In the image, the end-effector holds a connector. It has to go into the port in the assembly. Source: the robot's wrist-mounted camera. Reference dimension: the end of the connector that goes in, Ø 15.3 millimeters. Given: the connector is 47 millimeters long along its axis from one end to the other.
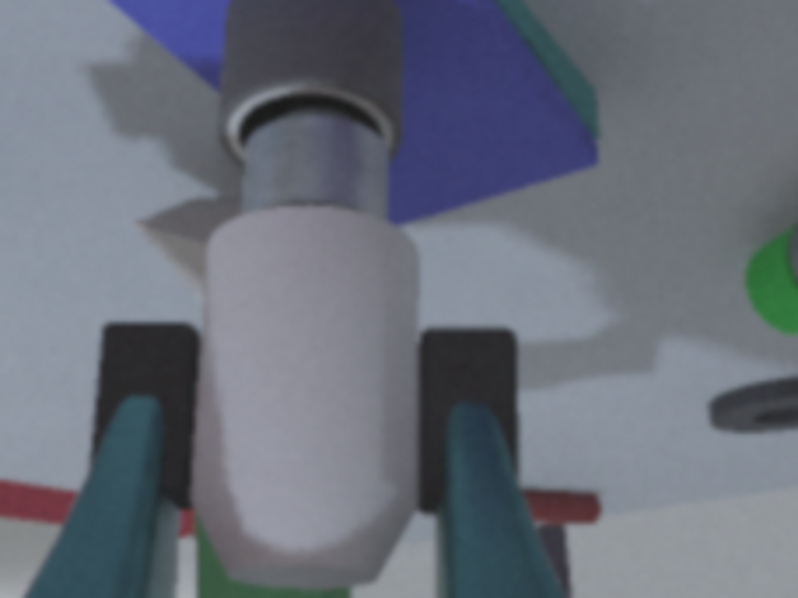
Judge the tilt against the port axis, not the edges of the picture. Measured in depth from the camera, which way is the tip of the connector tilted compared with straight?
Toward the camera

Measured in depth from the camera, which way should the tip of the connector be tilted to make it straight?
Away from the camera

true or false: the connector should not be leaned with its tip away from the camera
false

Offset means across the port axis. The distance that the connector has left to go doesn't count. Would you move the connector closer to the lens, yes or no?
No

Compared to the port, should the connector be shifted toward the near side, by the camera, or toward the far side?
Toward the far side, 2.9 mm.

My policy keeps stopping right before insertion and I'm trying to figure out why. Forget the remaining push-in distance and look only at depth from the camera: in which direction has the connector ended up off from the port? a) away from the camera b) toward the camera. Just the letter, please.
b

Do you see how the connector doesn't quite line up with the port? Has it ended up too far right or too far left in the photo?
It's ended up too far right.

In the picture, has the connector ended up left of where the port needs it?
No

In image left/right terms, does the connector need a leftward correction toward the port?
Yes
